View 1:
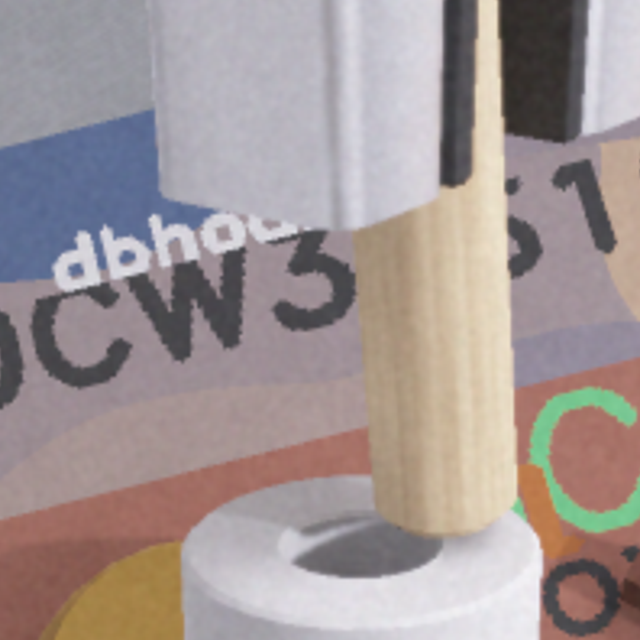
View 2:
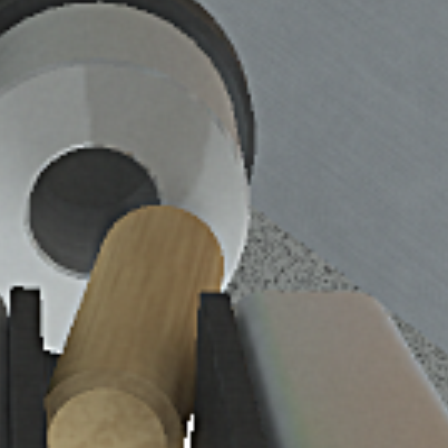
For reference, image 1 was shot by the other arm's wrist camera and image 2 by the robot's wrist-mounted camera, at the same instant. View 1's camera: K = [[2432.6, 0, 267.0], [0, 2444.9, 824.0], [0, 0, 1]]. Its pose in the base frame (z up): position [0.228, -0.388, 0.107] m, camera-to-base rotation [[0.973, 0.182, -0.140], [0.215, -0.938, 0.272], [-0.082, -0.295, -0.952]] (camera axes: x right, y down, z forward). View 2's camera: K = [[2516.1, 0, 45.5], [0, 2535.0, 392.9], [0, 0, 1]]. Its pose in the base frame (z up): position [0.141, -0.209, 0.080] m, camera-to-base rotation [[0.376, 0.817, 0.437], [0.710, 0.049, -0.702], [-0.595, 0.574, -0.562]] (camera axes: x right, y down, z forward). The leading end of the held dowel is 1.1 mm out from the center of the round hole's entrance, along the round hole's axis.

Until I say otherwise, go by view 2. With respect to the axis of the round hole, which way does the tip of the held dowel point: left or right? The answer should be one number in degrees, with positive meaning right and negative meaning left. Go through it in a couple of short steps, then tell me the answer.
Tip at [162, 261]
30 mm back along its center line: [113, 423]
If it were straight, that would be at [177, 427]
The difference has a component of 64.1 px left
At about 16.99 px/mm, that's 64.1 / 16.99 = 3.8 mm
Its rear end leans asin(3.8 / 30) = 7° that way, so its tip points right
Answer: 7
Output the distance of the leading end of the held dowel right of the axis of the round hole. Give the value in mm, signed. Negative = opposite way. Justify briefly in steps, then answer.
Tip at [162, 261], round hole at [94, 212]
Gap along the axis ≈ 1.1 mm
Pushed straight in, it lands at [162, 256]
Its miss has a component of 65.8 px right
Scale that way ≈ 14.27 px/mm
Offset = 65.8 / 14.27 = 4.6 mm
Answer: 4.6
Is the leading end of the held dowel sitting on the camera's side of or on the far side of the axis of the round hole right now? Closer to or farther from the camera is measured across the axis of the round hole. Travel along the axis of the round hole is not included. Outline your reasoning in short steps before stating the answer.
View 2: tip at [162, 261], round hole at [94, 212]
View 1: tip at [446, 509], round hole at [360, 543]
Let g be the gap along the axis, d the offset away from view 2's camera, and s the offset to the right in view 2
s ≈ 4.6 mm
In view 2 it looks 3.4 mm out along the axis: 0.3 g + 0.95 d - 0.04 s = 3.4
In view 1 it looks 2.0 mm out along the axis: 0.91 g - 0.2 d + 0.36 s = 2.0
Solving: g = 1.1 mm, d = 3.4 mm
Answer: far side
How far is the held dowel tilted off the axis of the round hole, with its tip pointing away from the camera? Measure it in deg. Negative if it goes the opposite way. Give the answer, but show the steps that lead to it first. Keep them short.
If it were straight, the held dowel would be seen about 19° from end-on
It's seen about 19° from end-on
Its rear end leans 19 - 19 = 0°
Answer: 0
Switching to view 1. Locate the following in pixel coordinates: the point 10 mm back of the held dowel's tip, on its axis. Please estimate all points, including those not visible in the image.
[437, 359]
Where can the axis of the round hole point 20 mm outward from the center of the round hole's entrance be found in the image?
[359, 216]
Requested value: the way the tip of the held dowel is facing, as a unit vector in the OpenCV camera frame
[0.10, 0.80, 0.59]
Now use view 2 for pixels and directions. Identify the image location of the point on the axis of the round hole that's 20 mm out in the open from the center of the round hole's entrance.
[95, 311]
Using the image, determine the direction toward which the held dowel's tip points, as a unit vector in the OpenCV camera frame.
[0.14, -0.36, 0.92]
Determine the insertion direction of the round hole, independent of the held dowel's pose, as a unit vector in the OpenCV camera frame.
[0.01, -0.37, 0.93]
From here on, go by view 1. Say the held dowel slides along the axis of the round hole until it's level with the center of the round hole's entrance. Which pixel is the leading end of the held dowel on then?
[446, 526]
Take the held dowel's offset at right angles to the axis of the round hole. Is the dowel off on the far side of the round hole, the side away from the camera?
Yes
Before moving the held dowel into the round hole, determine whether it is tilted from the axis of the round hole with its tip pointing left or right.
right
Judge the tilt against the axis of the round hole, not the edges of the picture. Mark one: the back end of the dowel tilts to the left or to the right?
left
